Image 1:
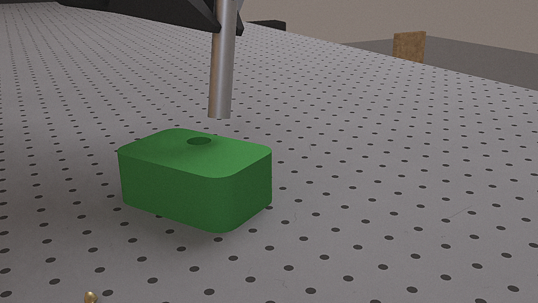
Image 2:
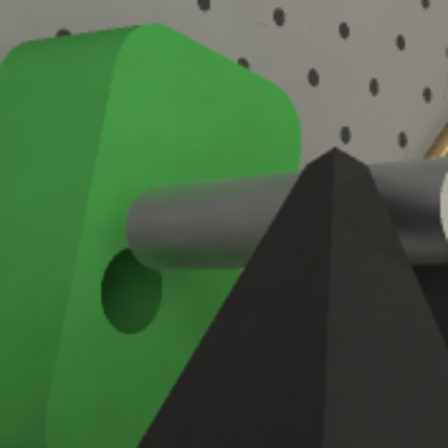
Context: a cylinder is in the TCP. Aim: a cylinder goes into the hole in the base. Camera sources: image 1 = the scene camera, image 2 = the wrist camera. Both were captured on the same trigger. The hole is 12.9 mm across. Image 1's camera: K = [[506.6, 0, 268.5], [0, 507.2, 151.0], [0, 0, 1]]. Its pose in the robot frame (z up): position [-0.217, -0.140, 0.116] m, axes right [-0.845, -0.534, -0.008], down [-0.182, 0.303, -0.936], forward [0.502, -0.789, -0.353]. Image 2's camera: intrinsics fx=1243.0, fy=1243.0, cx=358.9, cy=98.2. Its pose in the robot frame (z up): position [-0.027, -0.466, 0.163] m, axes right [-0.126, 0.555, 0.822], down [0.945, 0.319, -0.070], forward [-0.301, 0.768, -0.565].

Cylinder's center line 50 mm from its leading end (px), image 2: (418, 212)
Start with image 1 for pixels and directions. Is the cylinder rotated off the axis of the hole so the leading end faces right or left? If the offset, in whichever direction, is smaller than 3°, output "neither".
Left
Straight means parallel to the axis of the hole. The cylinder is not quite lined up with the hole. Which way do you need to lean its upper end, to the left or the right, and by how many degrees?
To the left, 6.2°
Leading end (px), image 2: (161, 228)
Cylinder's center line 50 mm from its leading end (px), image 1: (224, 18)
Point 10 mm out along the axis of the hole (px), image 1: (197, 122)
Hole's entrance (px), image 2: (132, 290)
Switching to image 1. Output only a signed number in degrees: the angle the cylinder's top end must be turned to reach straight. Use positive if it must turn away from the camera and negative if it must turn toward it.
-9.6
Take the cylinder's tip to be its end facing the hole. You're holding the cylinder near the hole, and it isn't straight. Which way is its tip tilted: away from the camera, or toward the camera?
toward
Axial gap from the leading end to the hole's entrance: 11.8 mm
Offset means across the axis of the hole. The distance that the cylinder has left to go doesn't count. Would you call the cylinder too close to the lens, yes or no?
No
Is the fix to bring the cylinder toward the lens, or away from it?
Toward the lens, 1.6 mm.
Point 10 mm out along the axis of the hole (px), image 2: (181, 291)
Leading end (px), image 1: (218, 117)
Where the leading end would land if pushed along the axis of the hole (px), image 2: (102, 228)
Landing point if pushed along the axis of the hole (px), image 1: (219, 138)
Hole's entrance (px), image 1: (198, 140)
